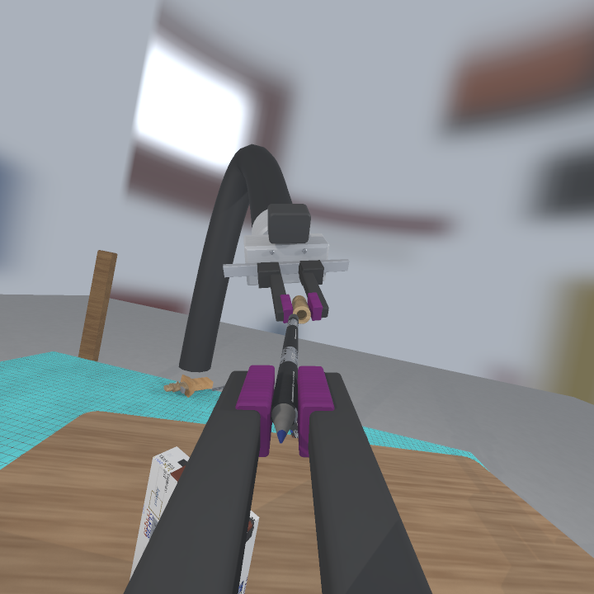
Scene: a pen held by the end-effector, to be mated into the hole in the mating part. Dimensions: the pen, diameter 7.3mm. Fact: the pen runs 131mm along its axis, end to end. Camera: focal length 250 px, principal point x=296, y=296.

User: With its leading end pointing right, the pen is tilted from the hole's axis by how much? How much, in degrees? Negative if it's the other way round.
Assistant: 2
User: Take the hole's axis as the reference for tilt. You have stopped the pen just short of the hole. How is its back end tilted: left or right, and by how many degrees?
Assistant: Left, 2°
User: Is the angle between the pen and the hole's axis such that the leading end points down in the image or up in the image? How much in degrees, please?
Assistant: 3° down
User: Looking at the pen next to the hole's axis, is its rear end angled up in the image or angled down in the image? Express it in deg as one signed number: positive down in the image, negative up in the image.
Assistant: -3
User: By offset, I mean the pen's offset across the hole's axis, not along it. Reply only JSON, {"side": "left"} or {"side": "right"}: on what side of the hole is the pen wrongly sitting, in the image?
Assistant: {"side": "left"}
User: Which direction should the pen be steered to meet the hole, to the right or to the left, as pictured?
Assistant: It should be steered to the right.
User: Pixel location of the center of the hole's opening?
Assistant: x=301, y=315
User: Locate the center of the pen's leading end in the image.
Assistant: x=293, y=318
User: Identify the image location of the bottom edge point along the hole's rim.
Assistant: x=301, y=320
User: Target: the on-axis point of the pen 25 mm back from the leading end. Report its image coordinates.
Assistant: x=292, y=326
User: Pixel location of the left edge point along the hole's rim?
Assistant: x=296, y=315
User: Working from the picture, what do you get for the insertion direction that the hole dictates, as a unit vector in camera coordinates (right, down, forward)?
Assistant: [-0.03, -0.17, 0.98]
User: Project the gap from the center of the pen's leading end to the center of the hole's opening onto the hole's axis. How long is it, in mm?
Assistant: Can't tell exactly when looking along the axis: roughly 5 to 26 mm. A side view would help.
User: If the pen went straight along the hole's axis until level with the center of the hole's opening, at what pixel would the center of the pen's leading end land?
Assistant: x=293, y=315
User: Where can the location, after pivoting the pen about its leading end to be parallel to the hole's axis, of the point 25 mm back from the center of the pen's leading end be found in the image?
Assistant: x=294, y=328
